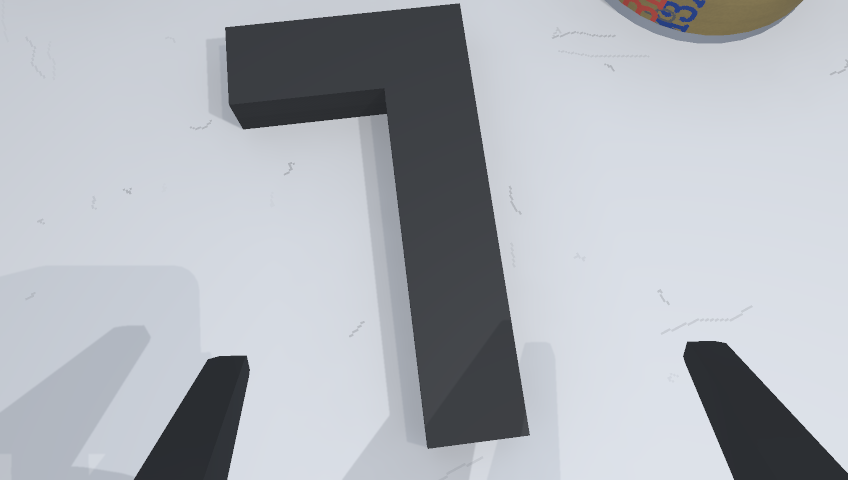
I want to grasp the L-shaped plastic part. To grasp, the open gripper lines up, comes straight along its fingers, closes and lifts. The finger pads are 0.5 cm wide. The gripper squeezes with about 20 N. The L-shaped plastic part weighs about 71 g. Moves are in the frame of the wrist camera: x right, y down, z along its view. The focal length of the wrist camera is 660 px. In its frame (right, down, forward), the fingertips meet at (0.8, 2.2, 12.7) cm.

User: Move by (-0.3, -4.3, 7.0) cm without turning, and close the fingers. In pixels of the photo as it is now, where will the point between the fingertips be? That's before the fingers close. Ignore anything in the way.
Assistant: (440, 168)

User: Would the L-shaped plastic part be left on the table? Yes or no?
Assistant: No
